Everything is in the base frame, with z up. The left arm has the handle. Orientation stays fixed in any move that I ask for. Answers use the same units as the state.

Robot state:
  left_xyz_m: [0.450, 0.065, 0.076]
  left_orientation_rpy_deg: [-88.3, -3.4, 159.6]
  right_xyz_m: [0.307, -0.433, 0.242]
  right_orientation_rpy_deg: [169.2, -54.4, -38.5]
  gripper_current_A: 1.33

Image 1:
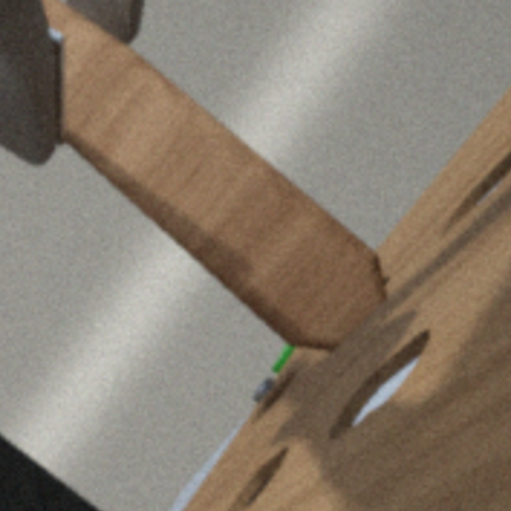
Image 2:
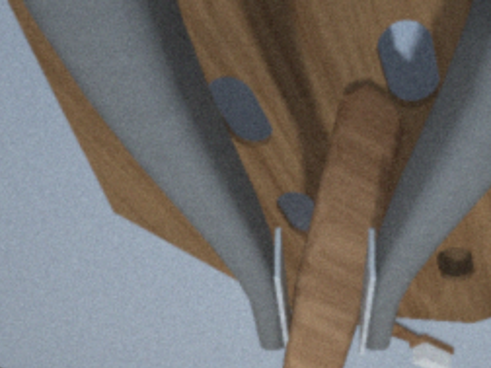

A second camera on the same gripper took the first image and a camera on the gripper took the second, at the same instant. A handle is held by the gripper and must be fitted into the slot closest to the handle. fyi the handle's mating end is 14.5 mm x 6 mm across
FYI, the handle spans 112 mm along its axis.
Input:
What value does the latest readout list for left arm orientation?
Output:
[-88.3, -3.4, 159.6]
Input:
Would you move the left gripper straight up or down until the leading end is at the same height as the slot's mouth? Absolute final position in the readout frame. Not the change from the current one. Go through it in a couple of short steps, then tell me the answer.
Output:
Now at [0.450, 0.065, 0.076]
Move by [0.000, 0.000, -0.005]
x: 0.450 + 0.000 = 0.450
y: 0.065 + 0.000 = 0.065
z: 0.076 - 0.005 = 0.071
So: [0.450, 0.065, 0.071]
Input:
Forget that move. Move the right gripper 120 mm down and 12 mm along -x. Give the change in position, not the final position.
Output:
[-0.012, 0.000, -0.120]
